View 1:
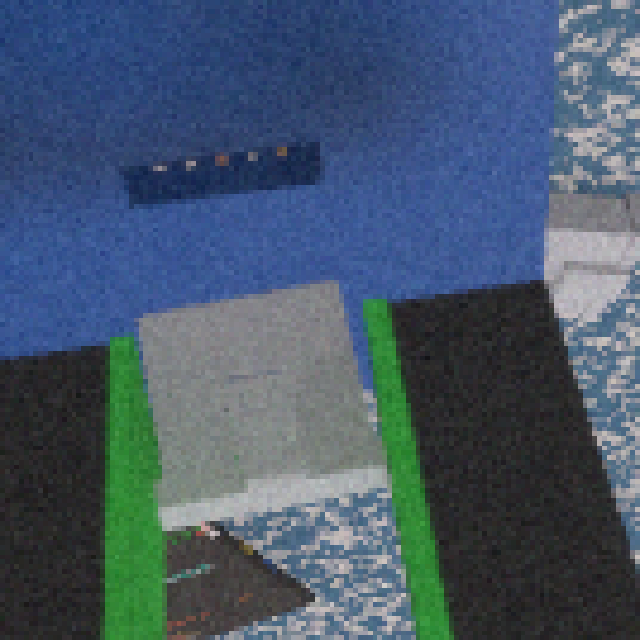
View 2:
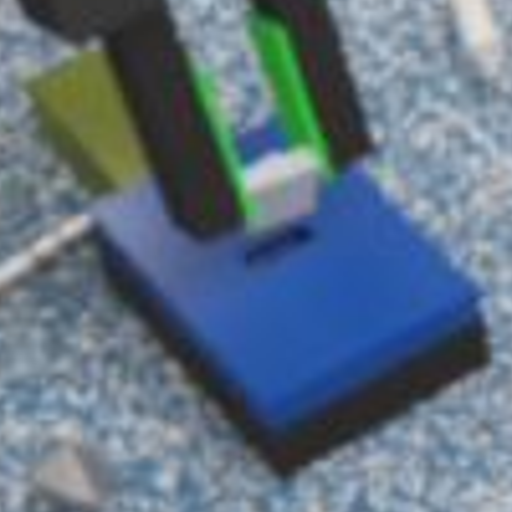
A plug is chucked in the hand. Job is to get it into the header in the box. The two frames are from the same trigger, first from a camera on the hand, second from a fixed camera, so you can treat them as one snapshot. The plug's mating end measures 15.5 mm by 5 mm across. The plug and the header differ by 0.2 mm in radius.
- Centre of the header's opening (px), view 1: x=223, y=175
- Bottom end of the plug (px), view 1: x=237, y=308
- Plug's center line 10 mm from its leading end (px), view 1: x=262, y=432
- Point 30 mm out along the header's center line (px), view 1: x=260, y=522
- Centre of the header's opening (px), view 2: x=278, y=245
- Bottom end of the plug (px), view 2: x=276, y=214
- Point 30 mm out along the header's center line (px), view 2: x=258, y=143
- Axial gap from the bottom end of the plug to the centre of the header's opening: 11.3 mm
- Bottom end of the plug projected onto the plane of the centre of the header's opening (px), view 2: x=283, y=251
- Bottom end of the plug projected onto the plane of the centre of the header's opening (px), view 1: x=224, y=191

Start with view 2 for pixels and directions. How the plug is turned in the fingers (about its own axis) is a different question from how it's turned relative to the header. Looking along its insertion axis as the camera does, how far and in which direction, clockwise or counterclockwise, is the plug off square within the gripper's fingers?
It's 5° clockwise off square in the fingers.

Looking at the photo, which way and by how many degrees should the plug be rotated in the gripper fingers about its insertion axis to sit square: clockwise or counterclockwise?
counterclockwise, 5°

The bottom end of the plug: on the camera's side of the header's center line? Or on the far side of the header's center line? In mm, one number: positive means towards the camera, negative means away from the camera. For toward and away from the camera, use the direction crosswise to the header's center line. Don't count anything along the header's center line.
2.0

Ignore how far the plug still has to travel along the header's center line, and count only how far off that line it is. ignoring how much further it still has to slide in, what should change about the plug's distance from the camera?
make it farther

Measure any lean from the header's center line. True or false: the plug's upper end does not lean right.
false

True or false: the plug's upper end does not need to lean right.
true

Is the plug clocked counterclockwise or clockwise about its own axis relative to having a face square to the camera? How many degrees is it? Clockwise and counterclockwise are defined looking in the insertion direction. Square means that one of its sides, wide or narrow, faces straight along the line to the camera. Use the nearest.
31° counterclockwise

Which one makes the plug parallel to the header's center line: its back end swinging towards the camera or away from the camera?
Away

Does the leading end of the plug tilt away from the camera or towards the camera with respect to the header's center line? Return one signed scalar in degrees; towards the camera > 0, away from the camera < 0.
-7

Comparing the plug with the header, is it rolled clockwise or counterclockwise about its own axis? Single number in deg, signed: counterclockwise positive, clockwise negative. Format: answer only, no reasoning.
-3
